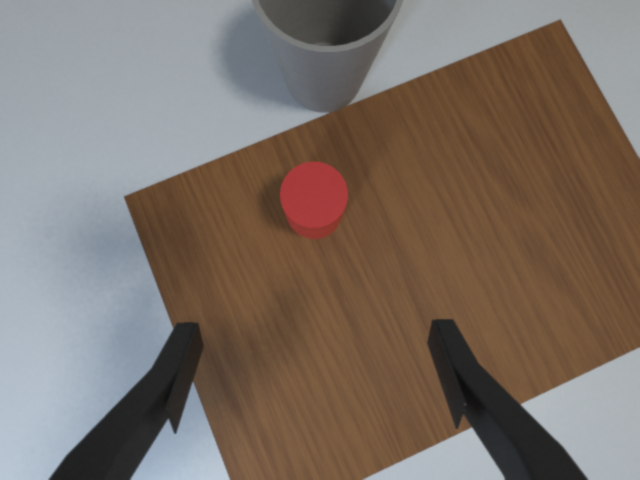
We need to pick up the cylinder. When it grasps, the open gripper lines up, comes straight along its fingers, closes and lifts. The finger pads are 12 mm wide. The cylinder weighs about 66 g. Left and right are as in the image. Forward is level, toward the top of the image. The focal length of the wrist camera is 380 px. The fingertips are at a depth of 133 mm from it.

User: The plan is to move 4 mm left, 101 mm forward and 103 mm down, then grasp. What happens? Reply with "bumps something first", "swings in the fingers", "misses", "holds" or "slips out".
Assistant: slips out
